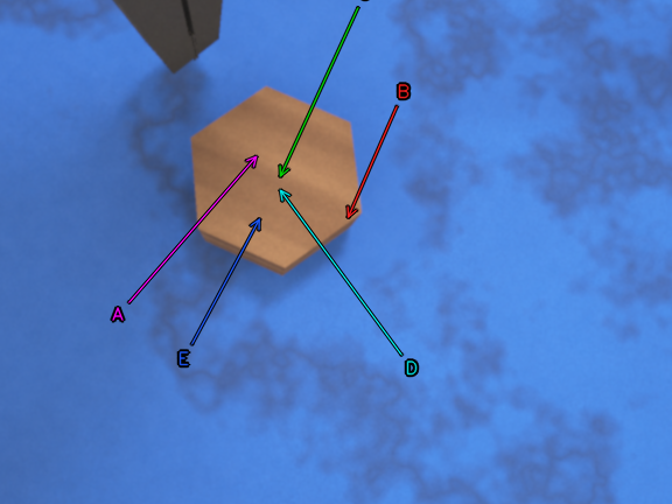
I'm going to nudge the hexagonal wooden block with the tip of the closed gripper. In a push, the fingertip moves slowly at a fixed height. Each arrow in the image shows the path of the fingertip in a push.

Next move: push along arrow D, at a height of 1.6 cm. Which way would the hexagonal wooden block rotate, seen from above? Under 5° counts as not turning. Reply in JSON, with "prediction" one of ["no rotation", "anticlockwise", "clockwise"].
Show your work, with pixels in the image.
The push goes from (401, 354) to (280, 190).
In the image, it goes mostly up.
The center of mass is at (274, 184).
The push's line passes through the center of mass.
Pushing up, through the center of mass, slides it with almost no turn.
Answer: {"prediction": "no rotation"}
